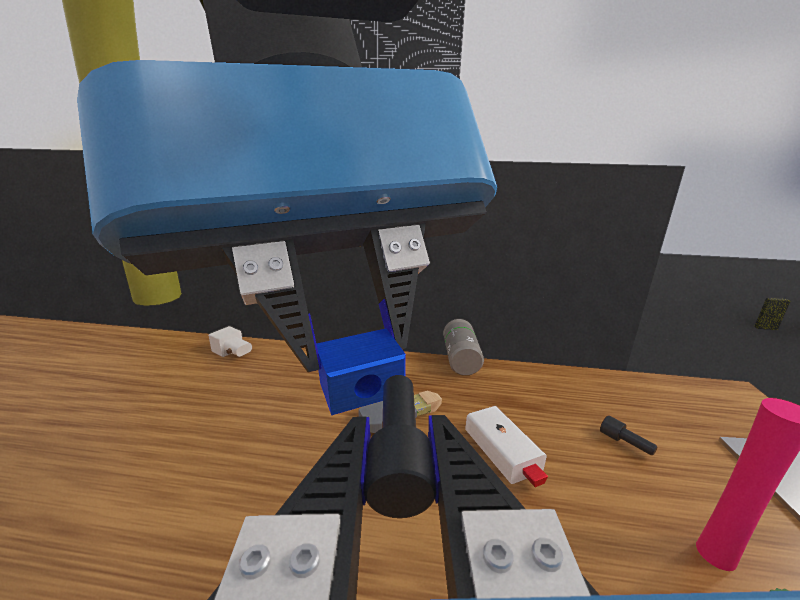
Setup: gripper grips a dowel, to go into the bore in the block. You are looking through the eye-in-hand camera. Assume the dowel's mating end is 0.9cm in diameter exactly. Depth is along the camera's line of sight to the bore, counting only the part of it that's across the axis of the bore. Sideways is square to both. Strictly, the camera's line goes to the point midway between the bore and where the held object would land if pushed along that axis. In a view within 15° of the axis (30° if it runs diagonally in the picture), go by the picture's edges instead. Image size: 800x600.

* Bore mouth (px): (368, 386)
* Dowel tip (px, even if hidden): (398, 384)
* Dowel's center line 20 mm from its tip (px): (399, 434)
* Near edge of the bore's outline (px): (362, 377)
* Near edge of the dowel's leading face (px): (394, 376)
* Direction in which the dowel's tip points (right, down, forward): [-0.02, -0.43, 0.90]
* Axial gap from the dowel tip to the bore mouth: 11.4 mm
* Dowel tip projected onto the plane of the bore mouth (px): (385, 364)

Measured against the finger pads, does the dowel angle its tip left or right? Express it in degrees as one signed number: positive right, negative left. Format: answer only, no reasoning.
0

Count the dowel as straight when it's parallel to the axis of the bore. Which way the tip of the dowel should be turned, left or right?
It should be turned to the left.

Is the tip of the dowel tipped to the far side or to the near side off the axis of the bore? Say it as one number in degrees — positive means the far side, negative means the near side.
+9

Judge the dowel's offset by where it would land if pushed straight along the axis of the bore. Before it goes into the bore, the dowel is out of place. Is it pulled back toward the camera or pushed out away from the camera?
Pulled back

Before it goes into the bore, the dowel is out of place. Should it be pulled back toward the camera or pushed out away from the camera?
Pushed out

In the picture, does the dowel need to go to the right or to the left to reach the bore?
It needs to go to the left.

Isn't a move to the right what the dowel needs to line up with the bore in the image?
No
